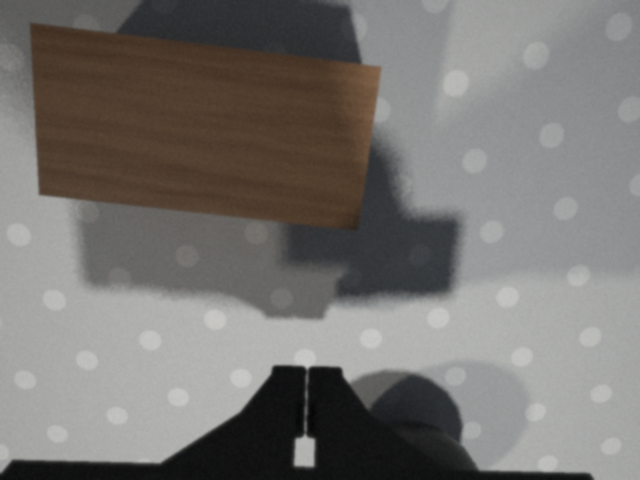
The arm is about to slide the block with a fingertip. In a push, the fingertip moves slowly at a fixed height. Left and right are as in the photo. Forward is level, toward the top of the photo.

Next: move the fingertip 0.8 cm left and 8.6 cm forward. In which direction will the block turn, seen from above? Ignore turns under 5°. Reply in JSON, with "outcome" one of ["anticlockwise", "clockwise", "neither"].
{"outcome": "anticlockwise"}

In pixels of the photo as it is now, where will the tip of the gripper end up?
[268, 39]

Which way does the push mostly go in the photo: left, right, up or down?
up

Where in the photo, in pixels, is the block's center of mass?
[220, 127]
